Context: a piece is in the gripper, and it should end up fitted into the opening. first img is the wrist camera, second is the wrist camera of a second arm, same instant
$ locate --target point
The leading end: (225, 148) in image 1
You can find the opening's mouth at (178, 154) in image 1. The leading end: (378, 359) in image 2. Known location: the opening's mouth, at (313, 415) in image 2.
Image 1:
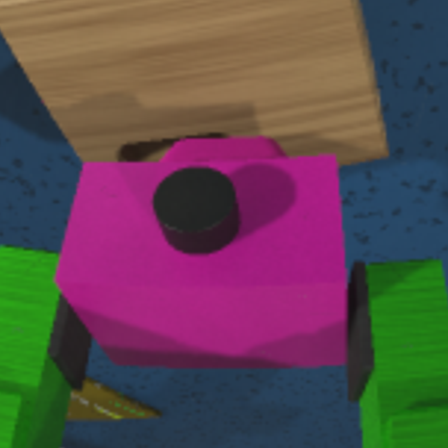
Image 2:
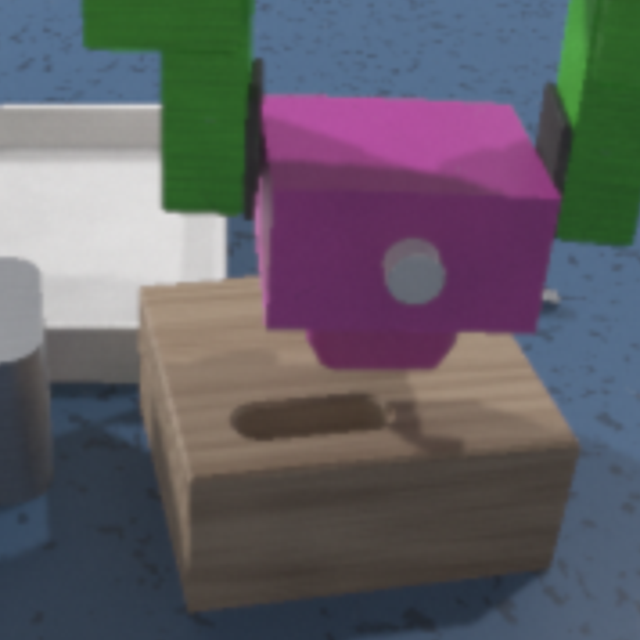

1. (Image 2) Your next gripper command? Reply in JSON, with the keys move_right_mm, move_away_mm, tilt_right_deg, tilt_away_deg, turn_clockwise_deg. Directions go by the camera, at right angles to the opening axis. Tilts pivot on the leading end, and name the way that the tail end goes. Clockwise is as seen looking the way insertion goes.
{"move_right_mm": -10.8, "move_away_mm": -10.8, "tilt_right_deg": 0, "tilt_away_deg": 0, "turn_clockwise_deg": -9}
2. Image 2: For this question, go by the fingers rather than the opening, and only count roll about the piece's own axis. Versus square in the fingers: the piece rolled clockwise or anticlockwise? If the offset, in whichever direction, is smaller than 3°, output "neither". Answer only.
Anticlockwise
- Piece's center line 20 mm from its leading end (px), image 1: (220, 227)
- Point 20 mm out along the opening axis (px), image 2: (320, 320)
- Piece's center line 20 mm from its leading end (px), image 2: (389, 263)
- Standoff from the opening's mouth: 6.2 mm
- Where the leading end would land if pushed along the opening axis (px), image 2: (375, 387)
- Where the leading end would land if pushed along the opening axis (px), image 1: (227, 127)
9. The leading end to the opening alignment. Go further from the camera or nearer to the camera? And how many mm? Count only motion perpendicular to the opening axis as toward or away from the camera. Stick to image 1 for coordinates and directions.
Further, 11.4 mm
